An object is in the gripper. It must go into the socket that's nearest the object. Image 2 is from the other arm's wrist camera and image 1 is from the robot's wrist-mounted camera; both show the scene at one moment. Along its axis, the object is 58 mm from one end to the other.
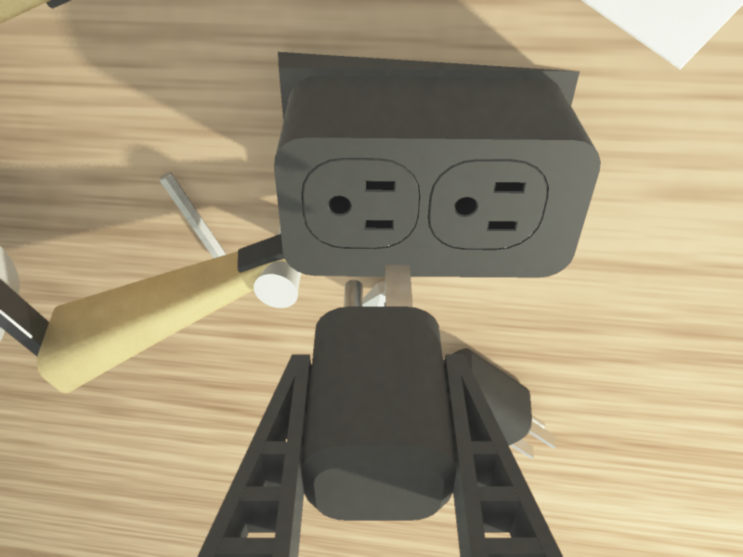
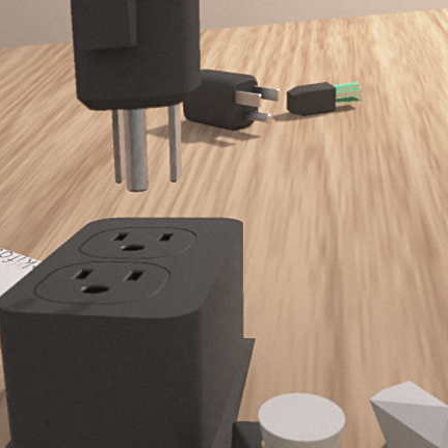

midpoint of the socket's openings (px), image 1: (360, 206)
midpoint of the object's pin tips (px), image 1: (376, 285)
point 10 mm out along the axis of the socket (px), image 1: (360, 227)
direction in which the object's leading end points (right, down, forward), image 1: [0.00, -0.66, 0.75]
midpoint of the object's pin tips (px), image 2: (143, 184)
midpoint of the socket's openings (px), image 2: (102, 281)
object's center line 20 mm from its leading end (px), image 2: (140, 93)
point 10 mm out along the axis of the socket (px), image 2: (99, 239)
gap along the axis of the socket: 21.7 mm
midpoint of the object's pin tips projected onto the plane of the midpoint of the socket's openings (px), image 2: (147, 276)
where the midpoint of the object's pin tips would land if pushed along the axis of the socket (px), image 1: (376, 234)

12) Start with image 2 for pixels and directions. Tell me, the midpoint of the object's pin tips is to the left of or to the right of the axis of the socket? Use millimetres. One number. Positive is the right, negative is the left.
10.6

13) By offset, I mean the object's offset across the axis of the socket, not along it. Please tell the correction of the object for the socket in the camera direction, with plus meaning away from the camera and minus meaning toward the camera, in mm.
-1.6 mm

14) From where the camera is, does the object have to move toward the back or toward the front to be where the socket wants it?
front

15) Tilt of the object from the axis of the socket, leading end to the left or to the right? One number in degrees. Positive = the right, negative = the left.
0
